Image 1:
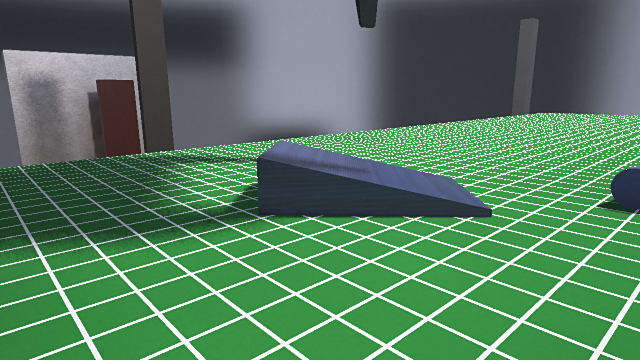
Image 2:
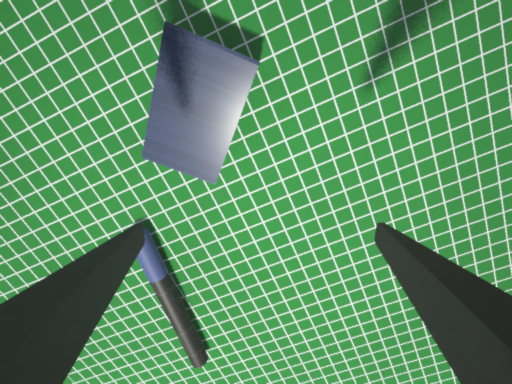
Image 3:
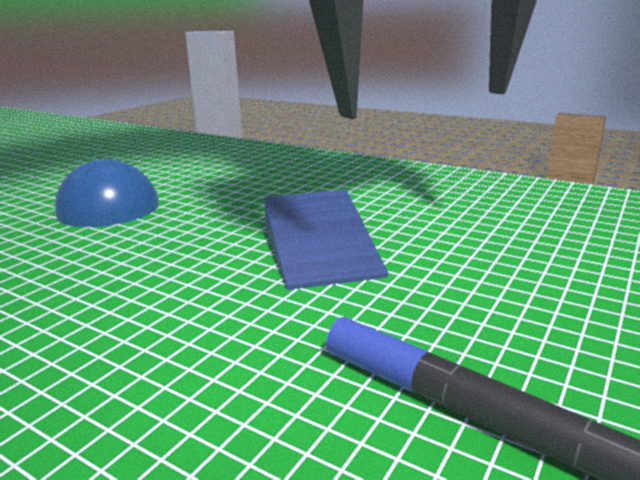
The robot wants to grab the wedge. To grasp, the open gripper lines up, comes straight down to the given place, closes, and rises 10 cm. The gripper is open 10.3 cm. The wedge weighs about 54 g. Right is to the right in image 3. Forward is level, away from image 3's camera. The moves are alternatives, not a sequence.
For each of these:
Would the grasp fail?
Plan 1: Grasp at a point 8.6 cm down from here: Yes
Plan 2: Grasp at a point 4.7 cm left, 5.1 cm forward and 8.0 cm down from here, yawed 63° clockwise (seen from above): Yes
